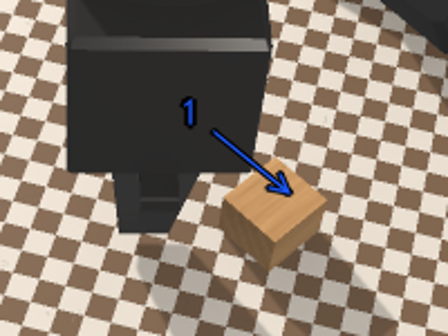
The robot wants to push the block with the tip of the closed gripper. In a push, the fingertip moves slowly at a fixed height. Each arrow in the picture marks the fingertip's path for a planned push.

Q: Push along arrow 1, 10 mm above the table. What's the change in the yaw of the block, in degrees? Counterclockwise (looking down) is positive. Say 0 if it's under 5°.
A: -44
